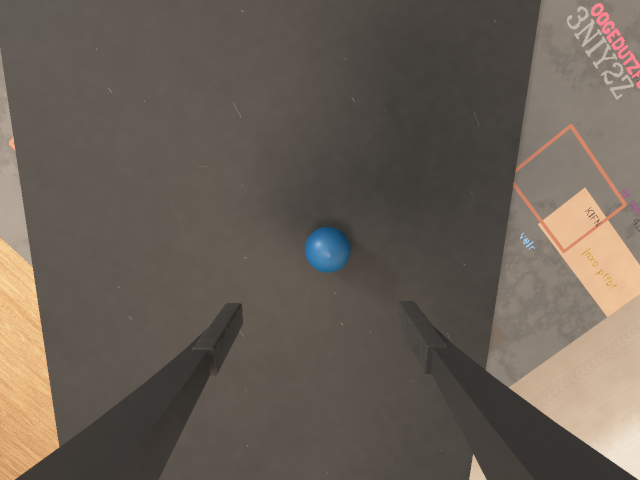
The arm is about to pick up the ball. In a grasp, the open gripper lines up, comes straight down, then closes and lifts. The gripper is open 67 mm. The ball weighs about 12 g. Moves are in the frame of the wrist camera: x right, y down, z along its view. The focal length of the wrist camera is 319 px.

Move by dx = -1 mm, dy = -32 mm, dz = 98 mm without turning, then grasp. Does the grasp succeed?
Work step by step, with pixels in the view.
Open fingertips: [274, 239] and [364, 238]
Their height above the table: 15 mm
Way in: clear.
The fingers overlap it by 18 mm from their tips.
Width at the pads: 31 mm
Once gripped, the pads press on it about 20° from head-on.
Weight: about 12 g
Center of mass: [327, 249], 7 mm horizontally from the middle of where it's gripped
The pads can hold that.
Answer: Yes.

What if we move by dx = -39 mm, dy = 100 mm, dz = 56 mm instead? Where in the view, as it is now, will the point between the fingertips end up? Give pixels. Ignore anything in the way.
[255, 455]

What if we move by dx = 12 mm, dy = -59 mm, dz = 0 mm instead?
[347, 176]

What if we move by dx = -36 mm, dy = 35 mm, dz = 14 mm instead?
[245, 378]

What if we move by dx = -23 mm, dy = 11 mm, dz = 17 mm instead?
[272, 328]

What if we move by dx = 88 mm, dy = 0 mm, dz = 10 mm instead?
[509, 308]

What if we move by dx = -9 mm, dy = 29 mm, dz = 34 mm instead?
[302, 351]

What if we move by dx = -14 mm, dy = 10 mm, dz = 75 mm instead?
[298, 302]

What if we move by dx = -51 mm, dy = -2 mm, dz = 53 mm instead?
[235, 290]
